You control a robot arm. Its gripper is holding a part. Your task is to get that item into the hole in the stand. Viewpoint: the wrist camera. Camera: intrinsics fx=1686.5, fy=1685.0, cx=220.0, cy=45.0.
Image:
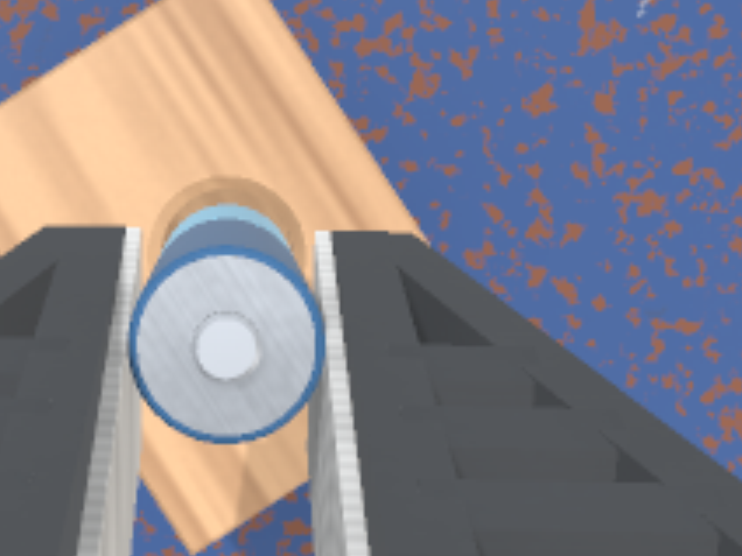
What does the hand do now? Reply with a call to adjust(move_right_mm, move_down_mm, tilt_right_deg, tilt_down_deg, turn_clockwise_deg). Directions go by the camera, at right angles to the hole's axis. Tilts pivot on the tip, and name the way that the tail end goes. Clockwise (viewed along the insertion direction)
adjust(0.0, -0.3, 0, 0, 0)
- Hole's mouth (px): [226, 255]
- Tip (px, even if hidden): [226, 270]
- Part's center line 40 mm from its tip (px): [226, 335]
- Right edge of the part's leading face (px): [290, 270]
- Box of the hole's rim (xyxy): [160, 189, 292, 321]
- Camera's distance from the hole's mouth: 14.6 cm
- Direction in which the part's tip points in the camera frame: [0.00, 0.04, 1.00]
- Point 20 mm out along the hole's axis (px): [226, 276]
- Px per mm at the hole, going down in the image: 11.7
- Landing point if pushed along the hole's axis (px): [226, 258]
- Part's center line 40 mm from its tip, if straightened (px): [227, 334]
